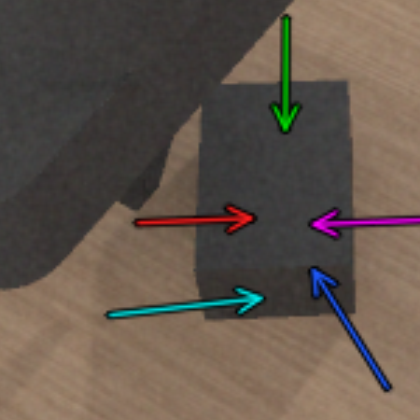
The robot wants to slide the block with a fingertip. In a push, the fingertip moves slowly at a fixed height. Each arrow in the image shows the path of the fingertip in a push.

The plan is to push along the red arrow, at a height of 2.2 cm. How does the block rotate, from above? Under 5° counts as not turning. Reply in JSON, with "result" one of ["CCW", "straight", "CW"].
{"result": "CCW"}
